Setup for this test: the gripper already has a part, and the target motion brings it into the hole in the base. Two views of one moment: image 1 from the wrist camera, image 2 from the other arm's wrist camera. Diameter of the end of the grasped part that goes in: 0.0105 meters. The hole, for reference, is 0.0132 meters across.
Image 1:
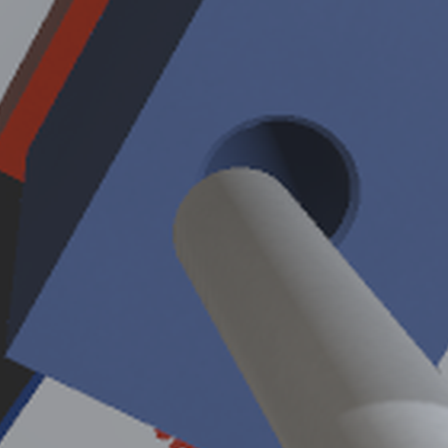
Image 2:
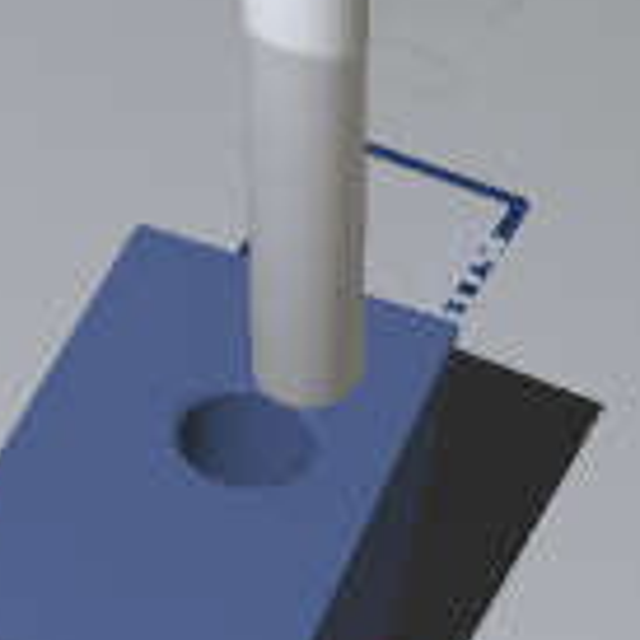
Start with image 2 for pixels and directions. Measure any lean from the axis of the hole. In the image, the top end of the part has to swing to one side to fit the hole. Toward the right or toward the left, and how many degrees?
Toward the right, 7°
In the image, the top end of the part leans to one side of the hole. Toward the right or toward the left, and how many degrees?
Toward the left, 7°
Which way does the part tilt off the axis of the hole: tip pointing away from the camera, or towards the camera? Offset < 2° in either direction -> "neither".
away
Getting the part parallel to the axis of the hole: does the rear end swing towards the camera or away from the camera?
away
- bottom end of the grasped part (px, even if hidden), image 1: [233, 225]
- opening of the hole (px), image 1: [277, 194]
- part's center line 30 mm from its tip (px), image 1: [343, 386]
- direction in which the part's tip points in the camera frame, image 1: [-0.18, -0.19, 0.97]
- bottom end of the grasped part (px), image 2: [308, 372]
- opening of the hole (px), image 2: [247, 434]
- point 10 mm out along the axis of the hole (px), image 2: [259, 360]
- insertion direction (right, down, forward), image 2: [-0.02, 0.69, 0.72]
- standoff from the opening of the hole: 8.7 mm
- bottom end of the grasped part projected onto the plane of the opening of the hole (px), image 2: [296, 436]
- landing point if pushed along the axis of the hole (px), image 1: [223, 190]
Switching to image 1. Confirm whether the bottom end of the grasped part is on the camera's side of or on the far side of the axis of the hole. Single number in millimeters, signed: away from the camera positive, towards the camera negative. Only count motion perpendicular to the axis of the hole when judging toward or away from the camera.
-1.9
